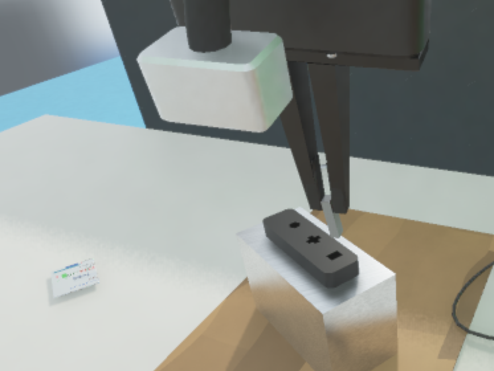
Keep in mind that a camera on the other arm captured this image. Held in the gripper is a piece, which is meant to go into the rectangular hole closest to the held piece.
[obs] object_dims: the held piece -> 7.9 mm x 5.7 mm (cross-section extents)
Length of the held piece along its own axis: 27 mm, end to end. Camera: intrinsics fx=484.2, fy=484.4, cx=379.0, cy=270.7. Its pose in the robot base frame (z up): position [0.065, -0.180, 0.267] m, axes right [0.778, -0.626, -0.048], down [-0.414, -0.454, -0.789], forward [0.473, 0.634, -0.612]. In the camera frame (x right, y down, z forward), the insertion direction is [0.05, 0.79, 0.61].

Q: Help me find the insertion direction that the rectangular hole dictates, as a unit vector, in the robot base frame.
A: [0.00, 0.00, -1.00]

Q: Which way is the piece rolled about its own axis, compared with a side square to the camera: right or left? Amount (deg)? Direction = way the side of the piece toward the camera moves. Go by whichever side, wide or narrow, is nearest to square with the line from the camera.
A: Unclear from this view: somewhere between 38 degrees left and 5 degrees right. I'd look again from closer, or from another side.

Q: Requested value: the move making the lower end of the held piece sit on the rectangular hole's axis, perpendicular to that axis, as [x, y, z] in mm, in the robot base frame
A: [-3.3, 1.1, 0.0]

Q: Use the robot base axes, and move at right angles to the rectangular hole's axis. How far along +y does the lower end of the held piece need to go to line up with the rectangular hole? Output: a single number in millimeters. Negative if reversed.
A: 1.1

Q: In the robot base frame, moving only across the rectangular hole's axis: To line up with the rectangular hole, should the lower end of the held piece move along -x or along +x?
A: -x

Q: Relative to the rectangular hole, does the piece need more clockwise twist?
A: Yes.

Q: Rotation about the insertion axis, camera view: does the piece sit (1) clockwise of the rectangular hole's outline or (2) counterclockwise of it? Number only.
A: 2

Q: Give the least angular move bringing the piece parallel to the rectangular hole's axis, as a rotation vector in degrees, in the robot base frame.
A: [2, 7, 0]

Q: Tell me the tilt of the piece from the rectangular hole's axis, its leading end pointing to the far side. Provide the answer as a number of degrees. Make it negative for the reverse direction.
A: 2

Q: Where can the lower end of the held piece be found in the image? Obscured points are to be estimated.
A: [337, 234]

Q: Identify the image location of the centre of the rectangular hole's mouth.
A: [334, 255]

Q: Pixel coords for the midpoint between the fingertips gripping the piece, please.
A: [329, 207]

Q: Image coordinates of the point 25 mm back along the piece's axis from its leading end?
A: [328, 200]

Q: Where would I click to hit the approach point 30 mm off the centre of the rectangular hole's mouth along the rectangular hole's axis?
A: [329, 215]

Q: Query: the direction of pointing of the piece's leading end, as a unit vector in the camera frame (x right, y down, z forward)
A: [0.16, 0.75, 0.64]

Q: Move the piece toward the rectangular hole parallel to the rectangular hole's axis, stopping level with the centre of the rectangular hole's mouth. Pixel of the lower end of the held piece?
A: [339, 254]
